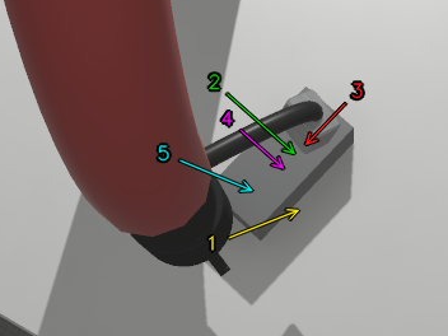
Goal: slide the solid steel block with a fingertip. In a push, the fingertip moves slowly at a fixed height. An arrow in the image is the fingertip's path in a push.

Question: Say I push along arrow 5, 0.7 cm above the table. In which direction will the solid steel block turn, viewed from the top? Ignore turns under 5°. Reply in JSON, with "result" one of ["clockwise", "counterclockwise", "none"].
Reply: {"result": "counterclockwise"}
